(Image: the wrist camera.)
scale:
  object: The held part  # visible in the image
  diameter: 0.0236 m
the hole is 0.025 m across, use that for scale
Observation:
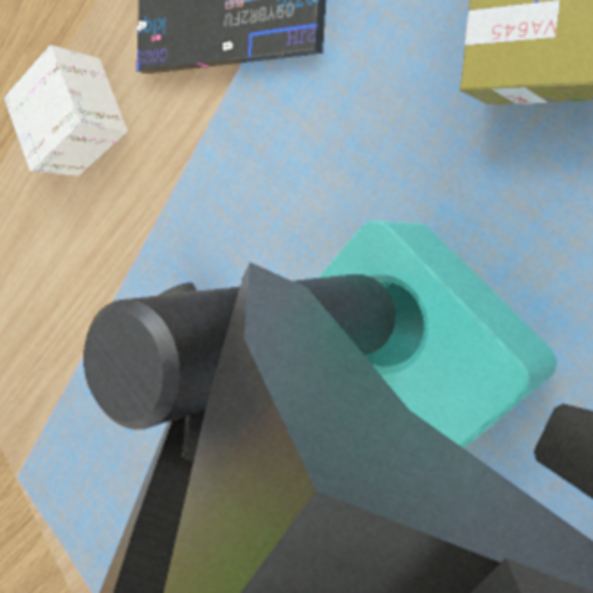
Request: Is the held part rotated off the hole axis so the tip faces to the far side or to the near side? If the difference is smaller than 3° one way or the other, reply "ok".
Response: ok
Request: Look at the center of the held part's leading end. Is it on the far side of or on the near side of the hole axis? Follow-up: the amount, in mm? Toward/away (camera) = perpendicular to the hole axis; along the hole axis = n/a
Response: Far side, 3.9 mm
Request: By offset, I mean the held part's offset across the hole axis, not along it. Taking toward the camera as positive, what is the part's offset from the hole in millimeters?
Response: -3.9 mm
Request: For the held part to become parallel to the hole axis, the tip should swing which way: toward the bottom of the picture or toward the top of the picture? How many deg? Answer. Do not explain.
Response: Down, 1°
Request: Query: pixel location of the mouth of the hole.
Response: [379, 324]
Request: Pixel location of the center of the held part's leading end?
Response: [359, 314]
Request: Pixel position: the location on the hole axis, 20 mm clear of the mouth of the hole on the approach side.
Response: [346, 332]
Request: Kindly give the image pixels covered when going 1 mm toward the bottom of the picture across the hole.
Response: 3.5
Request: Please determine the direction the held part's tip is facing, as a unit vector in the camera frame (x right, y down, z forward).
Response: [0.59, -0.10, 0.80]
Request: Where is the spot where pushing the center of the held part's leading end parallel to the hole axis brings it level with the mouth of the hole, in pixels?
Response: [364, 313]
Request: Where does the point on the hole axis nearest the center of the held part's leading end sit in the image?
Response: [374, 325]
